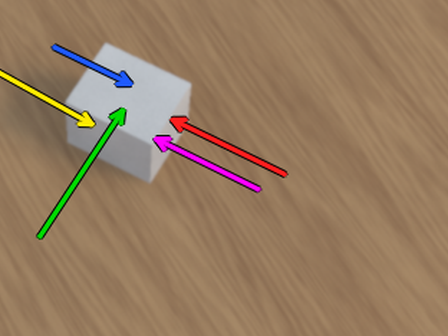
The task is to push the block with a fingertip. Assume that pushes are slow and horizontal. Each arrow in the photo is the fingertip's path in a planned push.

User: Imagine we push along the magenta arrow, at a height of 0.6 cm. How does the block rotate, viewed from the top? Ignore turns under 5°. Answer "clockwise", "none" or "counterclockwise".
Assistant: none

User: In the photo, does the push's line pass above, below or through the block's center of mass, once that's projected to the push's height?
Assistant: Through it
